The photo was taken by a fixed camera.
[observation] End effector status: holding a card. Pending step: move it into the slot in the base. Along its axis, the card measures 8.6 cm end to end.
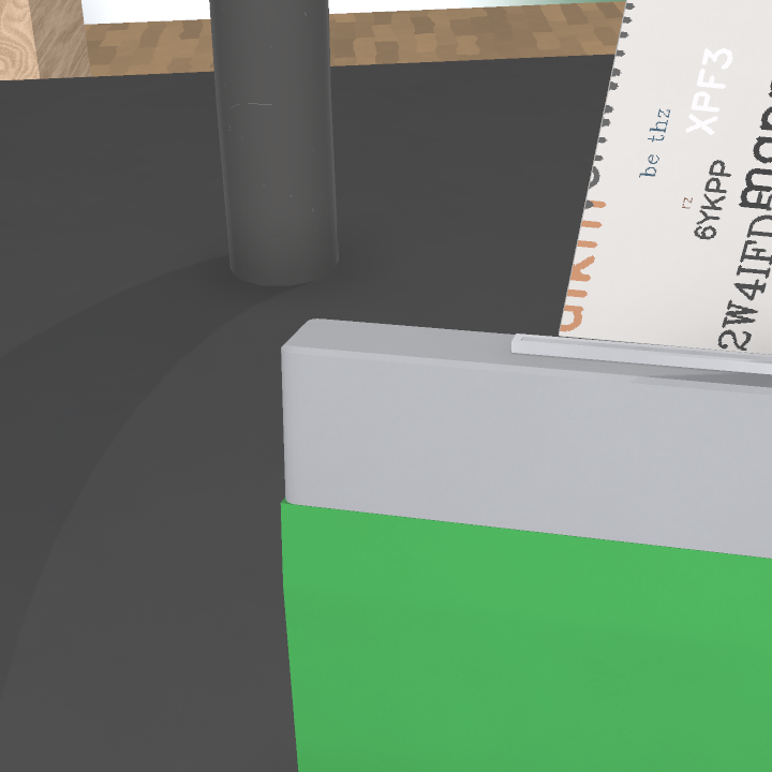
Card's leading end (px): (689, 347)
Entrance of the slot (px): (653, 349)
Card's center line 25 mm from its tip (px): (718, 239)
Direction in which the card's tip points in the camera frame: [-0.11, 0.82, 0.56]
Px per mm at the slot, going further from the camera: 1.6
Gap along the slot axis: 3.0 mm
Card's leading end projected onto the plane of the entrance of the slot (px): (688, 361)
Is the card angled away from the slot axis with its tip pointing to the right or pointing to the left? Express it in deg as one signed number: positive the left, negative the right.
9
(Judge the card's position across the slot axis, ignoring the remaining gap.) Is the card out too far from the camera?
No
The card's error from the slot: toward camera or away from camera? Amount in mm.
Toward camera, 5.9 mm.
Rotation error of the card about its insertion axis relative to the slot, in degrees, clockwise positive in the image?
-16
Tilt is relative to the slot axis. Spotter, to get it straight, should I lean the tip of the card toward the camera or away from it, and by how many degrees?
Toward the camera, 12°
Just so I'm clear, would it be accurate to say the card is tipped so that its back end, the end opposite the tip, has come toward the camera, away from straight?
Yes
